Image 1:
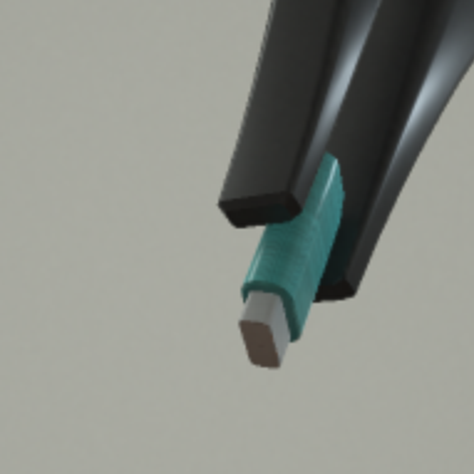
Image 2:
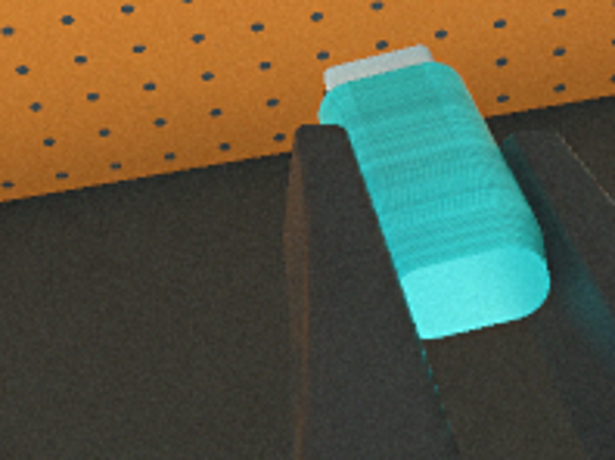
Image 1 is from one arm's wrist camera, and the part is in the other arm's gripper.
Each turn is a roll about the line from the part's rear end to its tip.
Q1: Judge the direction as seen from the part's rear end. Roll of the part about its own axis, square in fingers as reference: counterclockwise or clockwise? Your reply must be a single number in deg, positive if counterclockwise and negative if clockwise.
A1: 18
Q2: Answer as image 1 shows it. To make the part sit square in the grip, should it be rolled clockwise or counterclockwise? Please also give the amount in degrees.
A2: 18° counterclockwise
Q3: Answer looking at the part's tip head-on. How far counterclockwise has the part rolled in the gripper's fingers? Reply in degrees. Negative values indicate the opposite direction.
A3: -18
